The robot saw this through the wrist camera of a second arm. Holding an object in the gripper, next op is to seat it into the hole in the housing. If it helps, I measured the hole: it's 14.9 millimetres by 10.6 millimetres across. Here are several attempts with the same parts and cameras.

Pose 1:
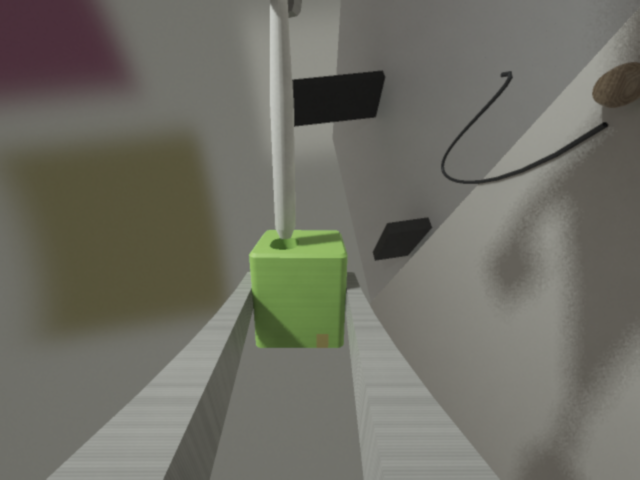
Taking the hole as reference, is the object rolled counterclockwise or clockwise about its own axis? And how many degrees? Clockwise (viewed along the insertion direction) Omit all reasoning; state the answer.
0°
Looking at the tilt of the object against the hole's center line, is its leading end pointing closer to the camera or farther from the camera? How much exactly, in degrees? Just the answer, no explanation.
0°
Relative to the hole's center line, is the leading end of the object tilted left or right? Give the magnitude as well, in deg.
0°
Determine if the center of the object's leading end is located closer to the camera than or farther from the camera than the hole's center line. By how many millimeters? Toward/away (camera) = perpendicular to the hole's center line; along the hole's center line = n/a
farther, 0.1 mm
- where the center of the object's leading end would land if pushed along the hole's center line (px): x=286, y=243

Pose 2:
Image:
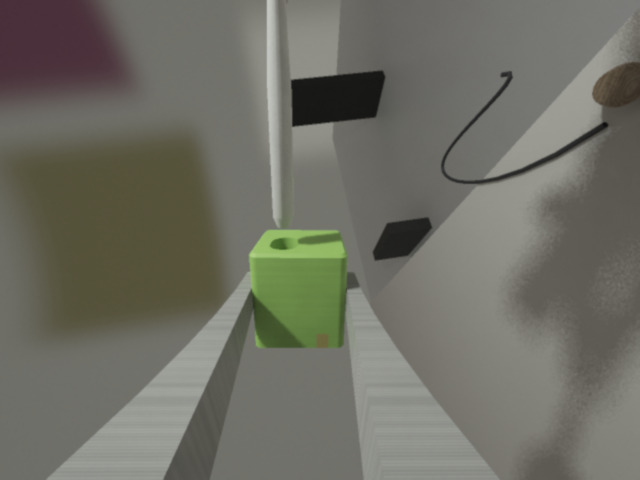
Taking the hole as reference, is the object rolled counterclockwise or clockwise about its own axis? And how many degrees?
0°
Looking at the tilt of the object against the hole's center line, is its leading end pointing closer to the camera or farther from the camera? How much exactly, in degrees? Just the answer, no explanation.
0°
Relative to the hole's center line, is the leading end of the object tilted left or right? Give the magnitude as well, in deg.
0°
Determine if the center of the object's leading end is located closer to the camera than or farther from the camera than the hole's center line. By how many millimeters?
0.0 mm
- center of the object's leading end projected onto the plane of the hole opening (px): x=284, y=243

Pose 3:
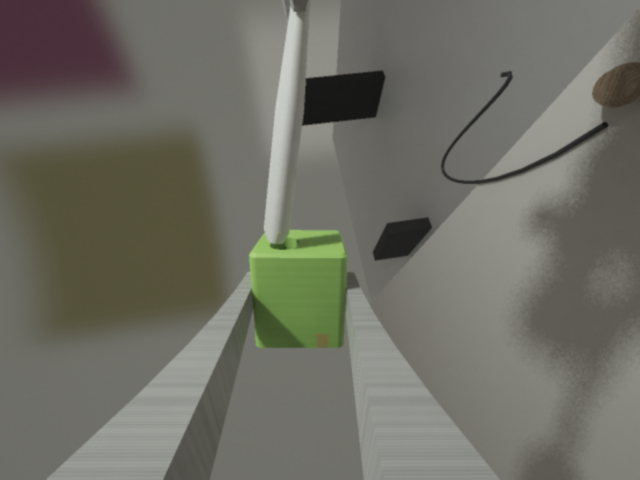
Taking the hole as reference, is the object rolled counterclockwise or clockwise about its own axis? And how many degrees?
counterclockwise, 36°
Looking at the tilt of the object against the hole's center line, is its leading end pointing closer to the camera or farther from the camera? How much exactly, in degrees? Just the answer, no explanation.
closer, 5°
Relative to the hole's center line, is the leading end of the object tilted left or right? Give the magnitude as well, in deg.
left, 8°
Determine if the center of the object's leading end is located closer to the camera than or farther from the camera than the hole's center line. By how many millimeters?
closer, 3.3 mm
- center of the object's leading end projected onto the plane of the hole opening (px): x=275, y=246

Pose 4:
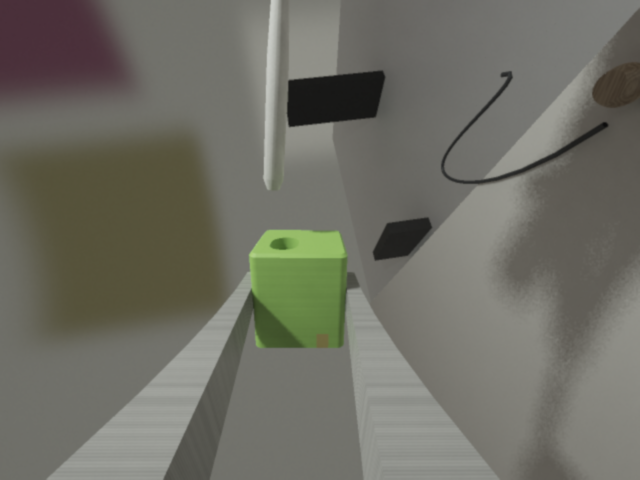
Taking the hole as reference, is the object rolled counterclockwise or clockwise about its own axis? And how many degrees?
0°
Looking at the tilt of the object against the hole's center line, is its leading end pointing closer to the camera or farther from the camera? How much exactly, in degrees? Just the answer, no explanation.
closer, 1°
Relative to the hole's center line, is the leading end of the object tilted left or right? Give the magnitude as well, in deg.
left, 5°
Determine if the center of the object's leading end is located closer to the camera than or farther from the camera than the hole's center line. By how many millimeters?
farther, 11.9 mm
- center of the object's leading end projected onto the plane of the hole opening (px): x=275, y=234
